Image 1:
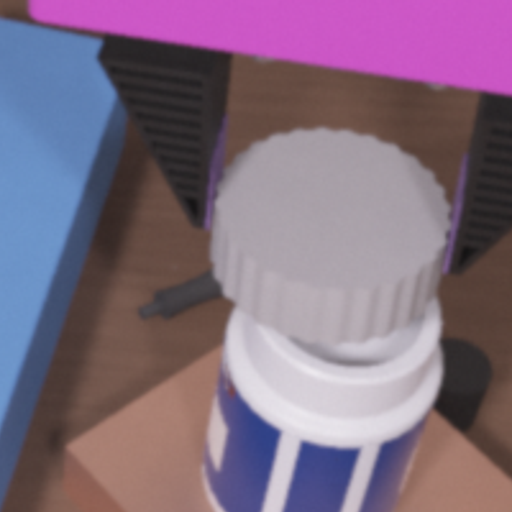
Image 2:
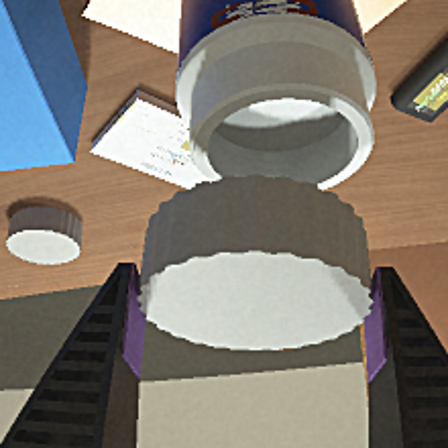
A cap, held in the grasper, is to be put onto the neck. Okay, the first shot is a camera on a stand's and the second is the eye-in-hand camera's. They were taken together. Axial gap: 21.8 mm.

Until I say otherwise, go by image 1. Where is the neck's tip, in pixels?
(346, 304)
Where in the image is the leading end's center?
(324, 260)
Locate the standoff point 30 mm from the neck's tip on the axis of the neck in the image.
(368, 222)
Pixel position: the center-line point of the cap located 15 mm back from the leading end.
(331, 212)
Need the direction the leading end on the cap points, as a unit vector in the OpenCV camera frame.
[0.03, 0.74, 0.68]
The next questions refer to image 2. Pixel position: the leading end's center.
(256, 243)
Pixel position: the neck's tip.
(282, 150)
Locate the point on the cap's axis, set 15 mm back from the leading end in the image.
(255, 301)
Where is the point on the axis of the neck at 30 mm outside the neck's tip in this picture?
(293, 261)
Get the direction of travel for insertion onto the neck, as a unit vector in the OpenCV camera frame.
[-0.04, -0.93, 0.35]
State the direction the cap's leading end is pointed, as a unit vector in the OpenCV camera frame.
[0.02, -0.91, 0.42]
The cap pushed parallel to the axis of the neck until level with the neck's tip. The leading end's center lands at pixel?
(251, 167)
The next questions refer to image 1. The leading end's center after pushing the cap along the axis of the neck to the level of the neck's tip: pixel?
(309, 318)
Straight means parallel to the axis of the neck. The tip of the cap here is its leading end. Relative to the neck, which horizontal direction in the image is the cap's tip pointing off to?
Right
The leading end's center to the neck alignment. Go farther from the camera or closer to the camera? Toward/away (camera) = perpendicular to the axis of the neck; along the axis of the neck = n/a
farther
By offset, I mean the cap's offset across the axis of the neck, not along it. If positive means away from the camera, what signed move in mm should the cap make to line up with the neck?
+7.1 mm
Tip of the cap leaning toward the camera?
Yes
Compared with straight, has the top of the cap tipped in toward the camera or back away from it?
It has tipped 4 degrees back away from the camera.
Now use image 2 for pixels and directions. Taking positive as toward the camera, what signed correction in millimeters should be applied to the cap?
+6.1 mm
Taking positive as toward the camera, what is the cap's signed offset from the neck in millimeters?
-6.1 mm
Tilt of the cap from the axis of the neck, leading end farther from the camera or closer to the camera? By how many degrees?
farther, 4°
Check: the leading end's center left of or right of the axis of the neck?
left
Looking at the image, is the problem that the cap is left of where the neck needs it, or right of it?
It's left of it.
